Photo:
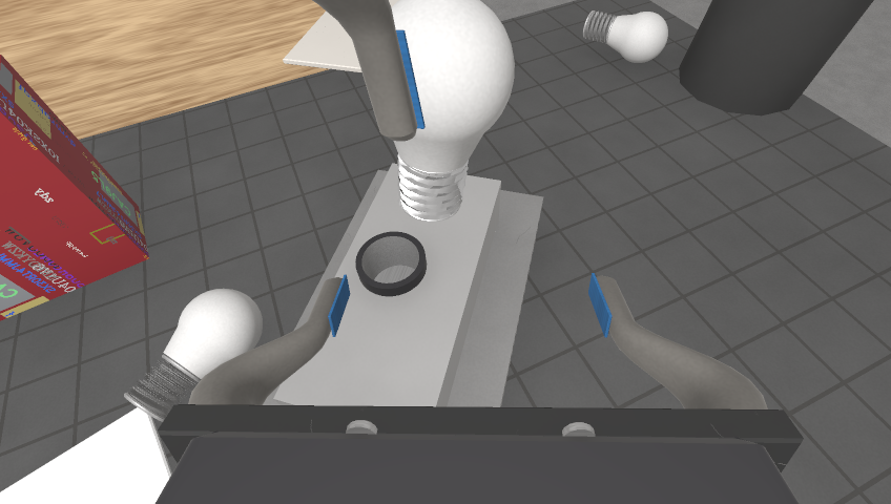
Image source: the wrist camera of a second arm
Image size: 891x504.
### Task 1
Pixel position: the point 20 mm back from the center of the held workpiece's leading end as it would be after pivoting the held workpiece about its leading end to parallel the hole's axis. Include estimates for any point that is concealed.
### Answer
(422, 138)

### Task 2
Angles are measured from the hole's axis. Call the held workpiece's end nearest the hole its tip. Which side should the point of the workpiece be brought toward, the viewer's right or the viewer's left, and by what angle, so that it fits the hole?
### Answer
The viewer's right, 8°

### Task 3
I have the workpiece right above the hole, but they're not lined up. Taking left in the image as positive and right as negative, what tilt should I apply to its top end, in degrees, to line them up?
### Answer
8°

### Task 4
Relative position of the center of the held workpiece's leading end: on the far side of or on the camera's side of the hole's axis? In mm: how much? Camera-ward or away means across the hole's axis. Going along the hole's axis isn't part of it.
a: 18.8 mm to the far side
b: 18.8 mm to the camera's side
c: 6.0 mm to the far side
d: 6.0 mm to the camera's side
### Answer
d

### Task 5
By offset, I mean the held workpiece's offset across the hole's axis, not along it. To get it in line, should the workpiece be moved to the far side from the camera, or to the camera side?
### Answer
To the far side from the camera, 6.0 mm.

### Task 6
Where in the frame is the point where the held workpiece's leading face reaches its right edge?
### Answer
(458, 197)

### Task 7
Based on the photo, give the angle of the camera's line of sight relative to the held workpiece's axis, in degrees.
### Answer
44

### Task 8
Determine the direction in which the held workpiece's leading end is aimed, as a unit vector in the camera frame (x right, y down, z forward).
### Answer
[-0.09, 0.61, 0.79]

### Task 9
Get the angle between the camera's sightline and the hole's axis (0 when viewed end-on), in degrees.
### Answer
37

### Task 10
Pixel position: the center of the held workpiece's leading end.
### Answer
(429, 199)

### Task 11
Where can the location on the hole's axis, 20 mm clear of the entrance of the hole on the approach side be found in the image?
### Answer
(379, 218)

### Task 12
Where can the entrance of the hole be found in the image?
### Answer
(390, 258)

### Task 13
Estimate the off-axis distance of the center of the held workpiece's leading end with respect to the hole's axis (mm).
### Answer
15.4
